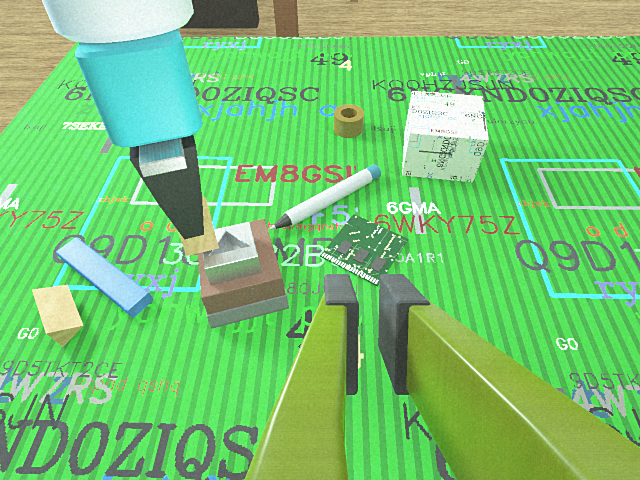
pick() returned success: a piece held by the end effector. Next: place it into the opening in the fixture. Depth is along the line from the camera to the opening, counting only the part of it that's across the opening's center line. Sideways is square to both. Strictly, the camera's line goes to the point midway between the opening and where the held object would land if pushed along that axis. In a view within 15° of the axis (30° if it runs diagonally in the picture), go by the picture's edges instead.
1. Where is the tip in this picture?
[201, 246]

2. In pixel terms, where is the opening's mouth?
[228, 243]

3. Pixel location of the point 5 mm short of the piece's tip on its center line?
[199, 240]

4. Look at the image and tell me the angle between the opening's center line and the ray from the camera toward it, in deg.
51

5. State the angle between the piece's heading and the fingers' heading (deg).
1

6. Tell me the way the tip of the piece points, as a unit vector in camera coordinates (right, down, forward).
[0.04, 0.77, 0.64]

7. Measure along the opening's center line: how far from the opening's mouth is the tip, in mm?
2.5 mm

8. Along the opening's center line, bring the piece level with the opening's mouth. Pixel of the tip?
[202, 249]

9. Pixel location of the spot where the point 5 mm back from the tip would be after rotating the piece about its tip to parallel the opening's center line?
[199, 240]
